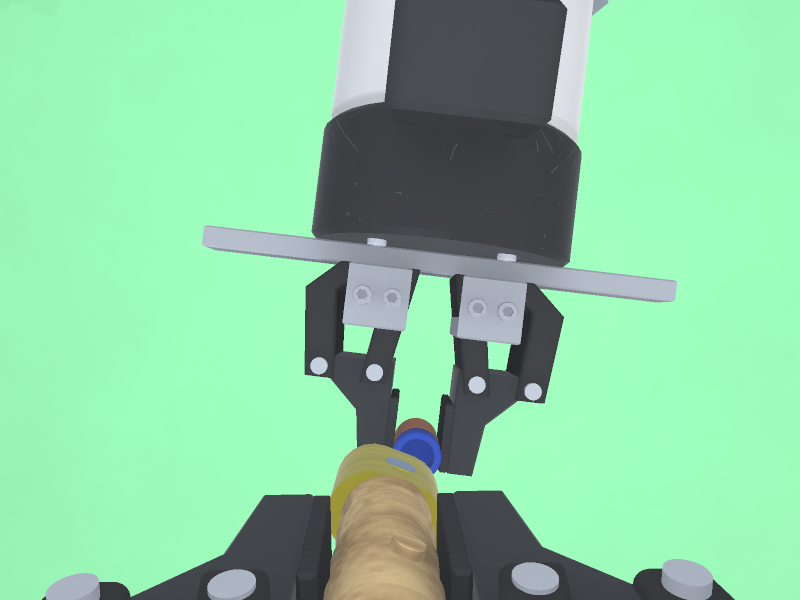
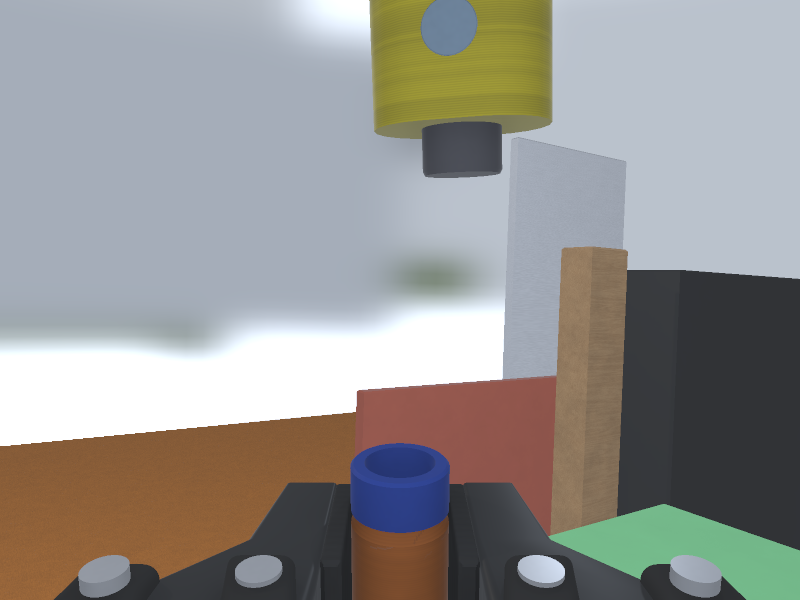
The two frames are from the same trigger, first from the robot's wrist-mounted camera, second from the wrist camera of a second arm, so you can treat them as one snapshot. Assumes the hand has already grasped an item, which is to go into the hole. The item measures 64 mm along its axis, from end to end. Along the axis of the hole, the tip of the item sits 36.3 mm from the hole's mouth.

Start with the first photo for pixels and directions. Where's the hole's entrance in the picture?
(416, 456)
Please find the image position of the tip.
(386, 477)
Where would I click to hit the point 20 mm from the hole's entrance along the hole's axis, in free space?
(418, 476)
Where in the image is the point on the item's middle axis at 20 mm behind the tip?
(386, 513)
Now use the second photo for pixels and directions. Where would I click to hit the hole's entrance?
(400, 461)
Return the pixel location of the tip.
(462, 174)
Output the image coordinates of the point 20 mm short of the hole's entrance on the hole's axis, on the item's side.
(400, 309)
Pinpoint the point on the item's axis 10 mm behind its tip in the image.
(460, 84)
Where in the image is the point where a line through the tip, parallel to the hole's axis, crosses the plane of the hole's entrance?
(457, 473)
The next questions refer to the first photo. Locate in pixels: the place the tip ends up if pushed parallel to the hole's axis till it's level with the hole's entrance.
(391, 440)
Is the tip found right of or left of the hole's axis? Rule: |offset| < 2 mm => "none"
Left
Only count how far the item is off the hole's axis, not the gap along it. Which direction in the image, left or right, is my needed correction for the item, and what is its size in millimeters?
Right, 6.7 mm
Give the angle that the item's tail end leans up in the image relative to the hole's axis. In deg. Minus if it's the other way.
-3
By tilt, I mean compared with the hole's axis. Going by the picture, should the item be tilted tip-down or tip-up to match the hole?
tip-down
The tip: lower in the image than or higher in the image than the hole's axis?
Higher
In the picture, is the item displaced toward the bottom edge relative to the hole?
No
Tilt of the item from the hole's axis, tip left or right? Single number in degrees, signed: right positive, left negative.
-2
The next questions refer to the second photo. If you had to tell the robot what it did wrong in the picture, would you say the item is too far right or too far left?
I'd say it's too far right.
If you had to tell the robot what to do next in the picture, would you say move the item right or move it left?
I'd say move it left.
